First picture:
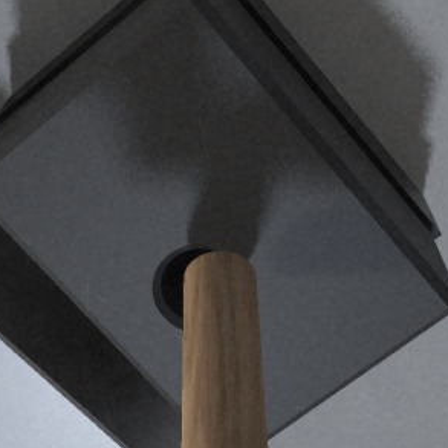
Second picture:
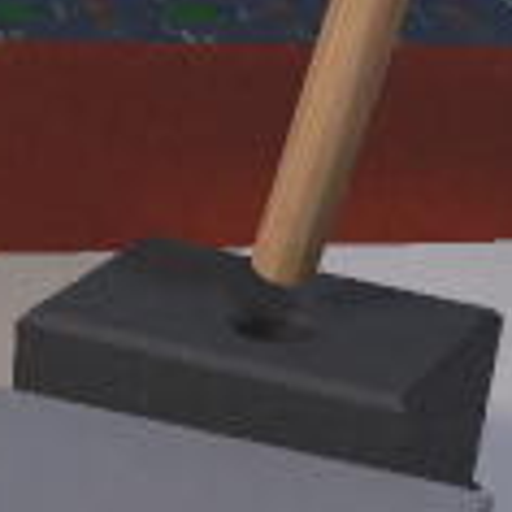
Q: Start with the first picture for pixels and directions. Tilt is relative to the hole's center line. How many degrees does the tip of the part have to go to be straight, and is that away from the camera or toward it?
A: 16°, away from the camera

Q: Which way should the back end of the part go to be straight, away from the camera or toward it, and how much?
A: Toward the camera, 16 degrees.

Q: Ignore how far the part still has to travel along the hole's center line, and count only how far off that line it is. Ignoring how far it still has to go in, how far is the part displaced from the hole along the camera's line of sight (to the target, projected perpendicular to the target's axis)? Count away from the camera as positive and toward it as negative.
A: -5.0 mm

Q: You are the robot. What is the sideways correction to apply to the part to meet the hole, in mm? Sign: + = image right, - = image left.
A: -2.6 mm

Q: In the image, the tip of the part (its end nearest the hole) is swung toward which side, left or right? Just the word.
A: left

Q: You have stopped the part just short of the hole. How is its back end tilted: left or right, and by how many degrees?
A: Right, 3°
